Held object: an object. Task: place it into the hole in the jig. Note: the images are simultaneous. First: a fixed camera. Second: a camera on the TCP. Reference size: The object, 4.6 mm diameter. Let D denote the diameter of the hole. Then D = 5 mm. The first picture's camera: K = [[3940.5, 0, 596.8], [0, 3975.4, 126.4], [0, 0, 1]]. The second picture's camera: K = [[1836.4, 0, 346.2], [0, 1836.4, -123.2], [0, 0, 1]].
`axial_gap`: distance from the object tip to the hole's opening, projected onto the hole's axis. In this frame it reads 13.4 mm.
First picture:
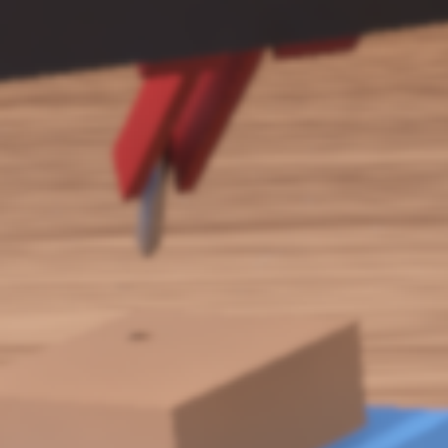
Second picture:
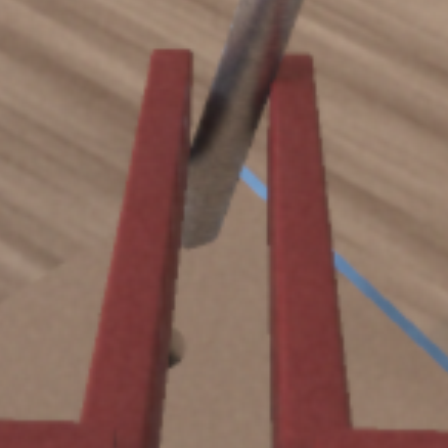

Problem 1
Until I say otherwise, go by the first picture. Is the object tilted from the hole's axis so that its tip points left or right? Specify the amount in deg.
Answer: left, 11.1°
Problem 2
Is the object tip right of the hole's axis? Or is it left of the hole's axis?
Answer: right
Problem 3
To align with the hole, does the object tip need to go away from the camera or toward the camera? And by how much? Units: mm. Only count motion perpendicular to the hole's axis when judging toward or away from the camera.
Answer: toward, 1.8 mm
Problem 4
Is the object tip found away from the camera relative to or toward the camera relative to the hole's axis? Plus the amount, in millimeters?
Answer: away, 1.8 mm
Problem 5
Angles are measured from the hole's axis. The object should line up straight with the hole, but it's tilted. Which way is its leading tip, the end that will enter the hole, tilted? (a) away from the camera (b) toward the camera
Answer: b
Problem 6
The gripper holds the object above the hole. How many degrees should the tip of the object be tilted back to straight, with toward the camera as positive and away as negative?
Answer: -2.2°
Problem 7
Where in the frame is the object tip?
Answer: (146, 257)
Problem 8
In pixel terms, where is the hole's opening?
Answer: (142, 336)
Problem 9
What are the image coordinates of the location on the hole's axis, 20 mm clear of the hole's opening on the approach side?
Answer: (132, 223)
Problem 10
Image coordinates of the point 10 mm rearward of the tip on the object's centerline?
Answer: (152, 200)
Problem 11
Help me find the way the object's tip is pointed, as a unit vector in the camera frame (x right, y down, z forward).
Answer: [-0.11, 0.99, 0.12]
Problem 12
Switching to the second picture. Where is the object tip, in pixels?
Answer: (187, 243)
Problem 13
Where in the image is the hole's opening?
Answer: (158, 347)
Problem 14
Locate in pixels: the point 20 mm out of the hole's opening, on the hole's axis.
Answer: (159, 205)
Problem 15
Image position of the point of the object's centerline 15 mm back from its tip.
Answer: (225, 131)
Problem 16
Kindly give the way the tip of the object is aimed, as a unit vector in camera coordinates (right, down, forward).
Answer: [-0.26, 0.73, 0.63]
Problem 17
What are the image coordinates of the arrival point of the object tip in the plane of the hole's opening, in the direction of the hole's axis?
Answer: (185, 335)
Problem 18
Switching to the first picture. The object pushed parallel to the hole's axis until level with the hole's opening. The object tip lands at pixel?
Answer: (153, 332)
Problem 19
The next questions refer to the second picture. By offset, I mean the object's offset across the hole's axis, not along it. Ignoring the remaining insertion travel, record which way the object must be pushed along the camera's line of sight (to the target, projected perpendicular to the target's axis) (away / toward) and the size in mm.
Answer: Toward, 1.2 mm
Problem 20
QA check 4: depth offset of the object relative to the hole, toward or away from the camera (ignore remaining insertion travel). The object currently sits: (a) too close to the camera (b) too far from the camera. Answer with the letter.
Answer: b
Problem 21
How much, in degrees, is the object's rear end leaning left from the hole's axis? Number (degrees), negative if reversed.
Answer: -11.2
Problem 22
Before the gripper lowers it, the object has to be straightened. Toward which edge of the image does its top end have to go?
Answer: Left
